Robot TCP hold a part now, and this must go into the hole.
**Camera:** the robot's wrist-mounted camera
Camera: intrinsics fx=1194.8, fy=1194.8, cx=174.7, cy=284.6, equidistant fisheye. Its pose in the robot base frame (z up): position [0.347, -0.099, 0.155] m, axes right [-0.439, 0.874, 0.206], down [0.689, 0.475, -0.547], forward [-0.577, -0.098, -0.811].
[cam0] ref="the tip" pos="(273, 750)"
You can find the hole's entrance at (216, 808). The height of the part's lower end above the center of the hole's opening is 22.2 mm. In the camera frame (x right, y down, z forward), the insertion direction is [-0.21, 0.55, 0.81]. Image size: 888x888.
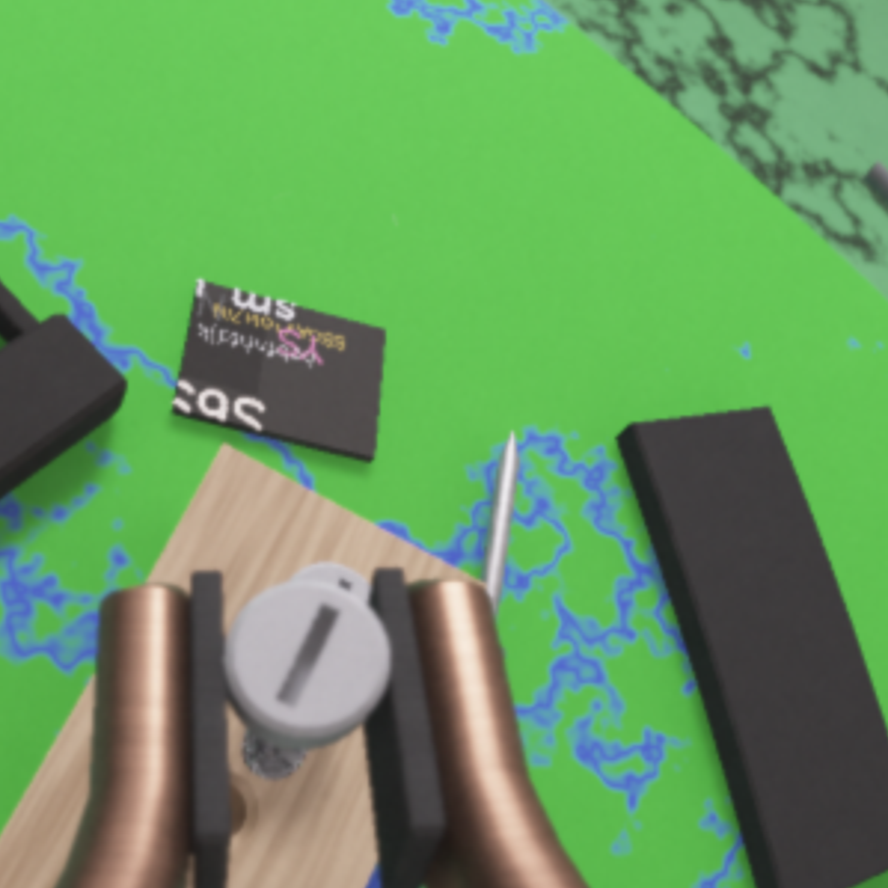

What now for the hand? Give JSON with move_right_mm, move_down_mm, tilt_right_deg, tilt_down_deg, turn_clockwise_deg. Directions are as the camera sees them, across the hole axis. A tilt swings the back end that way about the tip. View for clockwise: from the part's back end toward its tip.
{"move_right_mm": 0.1, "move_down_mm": 2.1, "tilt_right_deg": 12, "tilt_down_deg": 0, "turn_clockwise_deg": 0}
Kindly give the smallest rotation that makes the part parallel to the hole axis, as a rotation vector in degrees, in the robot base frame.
[-11, -5, 0]
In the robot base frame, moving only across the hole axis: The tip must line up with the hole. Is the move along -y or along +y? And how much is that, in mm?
+y, 1.0 mm
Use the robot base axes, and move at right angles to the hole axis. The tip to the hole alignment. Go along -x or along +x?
+x
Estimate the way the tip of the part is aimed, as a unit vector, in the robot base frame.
[-0.09, 0.19, -0.98]
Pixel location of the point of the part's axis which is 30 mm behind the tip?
(305, 663)
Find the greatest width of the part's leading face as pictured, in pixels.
62 px
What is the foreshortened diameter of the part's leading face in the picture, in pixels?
59 px
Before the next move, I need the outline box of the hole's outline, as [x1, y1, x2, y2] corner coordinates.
[184, 776, 249, 840]
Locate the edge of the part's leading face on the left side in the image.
(241, 751)
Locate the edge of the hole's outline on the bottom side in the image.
(217, 841)
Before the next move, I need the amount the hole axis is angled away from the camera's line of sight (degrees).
16.4°
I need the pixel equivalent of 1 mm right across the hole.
8.9
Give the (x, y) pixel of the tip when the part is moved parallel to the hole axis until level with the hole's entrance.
(216, 790)
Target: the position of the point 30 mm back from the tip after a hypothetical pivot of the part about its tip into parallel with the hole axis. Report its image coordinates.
(391, 663)
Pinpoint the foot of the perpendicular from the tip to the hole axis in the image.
(274, 772)
